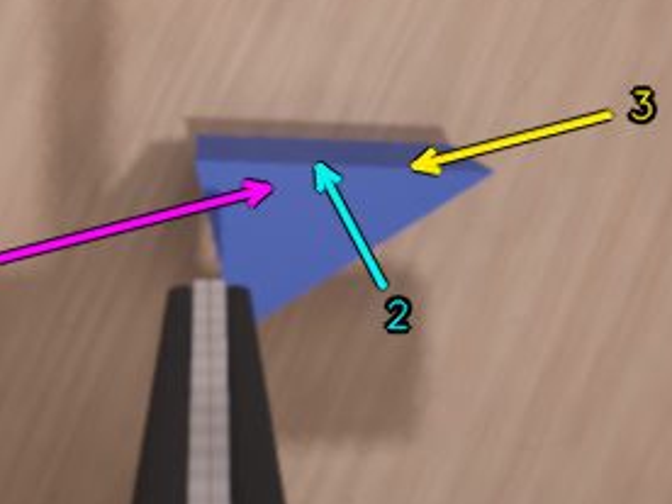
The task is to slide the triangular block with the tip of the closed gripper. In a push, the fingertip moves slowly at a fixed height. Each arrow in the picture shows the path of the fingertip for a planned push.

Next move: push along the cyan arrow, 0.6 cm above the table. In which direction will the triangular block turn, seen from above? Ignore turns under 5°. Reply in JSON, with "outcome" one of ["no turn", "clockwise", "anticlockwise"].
{"outcome": "anticlockwise"}

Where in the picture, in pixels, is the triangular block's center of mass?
(301, 201)

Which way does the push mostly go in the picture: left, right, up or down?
up

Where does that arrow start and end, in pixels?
From (382, 285) to (319, 167)
